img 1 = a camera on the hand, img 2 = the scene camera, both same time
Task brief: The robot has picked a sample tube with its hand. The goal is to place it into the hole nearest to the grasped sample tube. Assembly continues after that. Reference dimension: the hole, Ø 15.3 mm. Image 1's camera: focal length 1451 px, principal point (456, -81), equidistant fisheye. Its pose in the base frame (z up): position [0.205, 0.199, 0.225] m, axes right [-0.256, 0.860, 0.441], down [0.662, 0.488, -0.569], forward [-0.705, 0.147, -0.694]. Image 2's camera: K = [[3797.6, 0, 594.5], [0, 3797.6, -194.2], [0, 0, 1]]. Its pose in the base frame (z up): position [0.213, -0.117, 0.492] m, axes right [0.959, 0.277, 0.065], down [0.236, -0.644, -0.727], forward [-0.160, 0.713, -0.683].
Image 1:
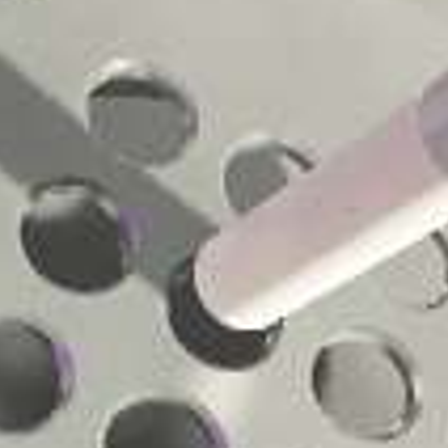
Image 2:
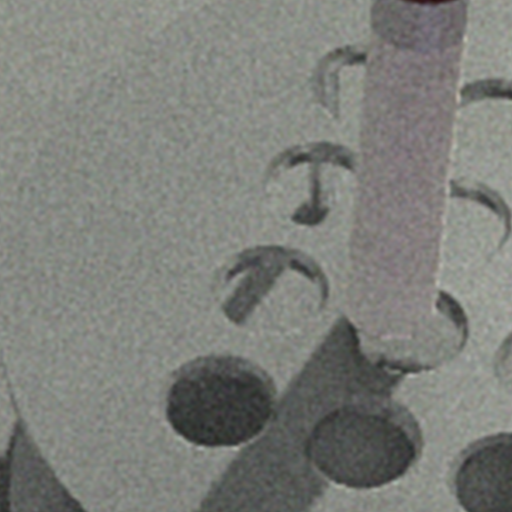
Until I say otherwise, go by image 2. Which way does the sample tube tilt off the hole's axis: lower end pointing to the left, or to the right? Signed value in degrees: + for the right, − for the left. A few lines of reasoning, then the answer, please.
Lower end at (388, 311)
50 mm back along its center line: (416, 43)
If it were straight, that would be at (398, 80)
The difference has a component of 16.1 px to the right
At about 7.21 px/mm, that's 16.1 / 7.21 = 2.2 mm
Its rear end leans asin(2.2 / 50) = 3° that way, so its lower end points to the left
So: -3
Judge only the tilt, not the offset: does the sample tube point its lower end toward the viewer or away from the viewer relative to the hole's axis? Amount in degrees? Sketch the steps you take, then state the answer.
Lower end at (388, 311)
50 mm back along its center line: (416, 43)
If it were straight, that would be at (398, 80)
The difference has a component of 41.2 px away from the viewer
At about 5.29 px/mm, that's 41.2 / 5.29 = 7.8 mm
Its rear end leans asin(7.8 / 50) = 9° that way, so its lower end points toward the viewer
So: toward, 9 degrees
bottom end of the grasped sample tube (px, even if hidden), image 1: (236, 283)
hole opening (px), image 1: (222, 311)
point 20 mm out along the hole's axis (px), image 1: (273, 254)
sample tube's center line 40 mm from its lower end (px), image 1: (401, 178)
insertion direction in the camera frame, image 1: [-0.44, 0.57, 0.69]
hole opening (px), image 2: (410, 327)
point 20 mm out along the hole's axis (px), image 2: (414, 239)
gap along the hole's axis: 2.6 mm
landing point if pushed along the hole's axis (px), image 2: (388, 322)
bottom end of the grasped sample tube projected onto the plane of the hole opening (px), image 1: (230, 290)
